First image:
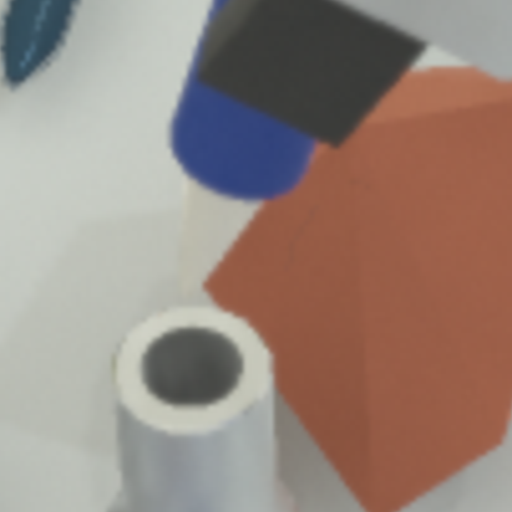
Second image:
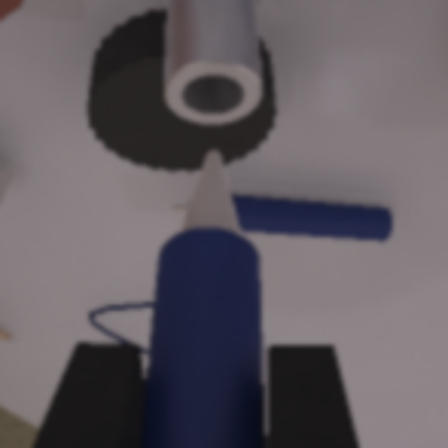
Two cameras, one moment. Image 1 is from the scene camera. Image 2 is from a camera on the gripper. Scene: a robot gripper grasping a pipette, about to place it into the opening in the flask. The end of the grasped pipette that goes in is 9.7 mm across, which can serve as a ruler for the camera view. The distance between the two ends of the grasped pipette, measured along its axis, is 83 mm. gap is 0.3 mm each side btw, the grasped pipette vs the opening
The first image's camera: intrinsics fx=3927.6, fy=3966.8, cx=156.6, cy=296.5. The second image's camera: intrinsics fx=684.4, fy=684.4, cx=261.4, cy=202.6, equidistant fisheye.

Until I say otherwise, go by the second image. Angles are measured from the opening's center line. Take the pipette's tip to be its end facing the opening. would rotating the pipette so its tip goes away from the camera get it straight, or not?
no
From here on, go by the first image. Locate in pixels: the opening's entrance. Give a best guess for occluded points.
(191, 366)
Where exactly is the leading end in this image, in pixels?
(186, 288)
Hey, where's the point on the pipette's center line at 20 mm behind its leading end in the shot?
(235, 155)
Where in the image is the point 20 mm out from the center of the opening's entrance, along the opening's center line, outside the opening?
(183, 235)
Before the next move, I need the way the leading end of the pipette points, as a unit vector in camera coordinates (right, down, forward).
[-0.22, 0.61, 0.76]
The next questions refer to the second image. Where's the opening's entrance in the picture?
(213, 95)
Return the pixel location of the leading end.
(213, 155)
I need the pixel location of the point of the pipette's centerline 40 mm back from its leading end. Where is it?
(204, 384)
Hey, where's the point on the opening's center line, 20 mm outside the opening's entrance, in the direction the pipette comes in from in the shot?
(215, 200)
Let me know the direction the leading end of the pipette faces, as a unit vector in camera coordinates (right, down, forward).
[-0.02, -0.69, 0.72]
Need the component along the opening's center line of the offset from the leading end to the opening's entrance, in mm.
12 mm
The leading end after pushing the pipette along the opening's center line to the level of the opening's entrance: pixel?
(212, 95)
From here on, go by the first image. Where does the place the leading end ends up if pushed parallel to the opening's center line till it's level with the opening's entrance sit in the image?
(191, 365)
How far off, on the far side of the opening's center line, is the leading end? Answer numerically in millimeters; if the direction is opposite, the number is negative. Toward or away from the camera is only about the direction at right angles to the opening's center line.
0
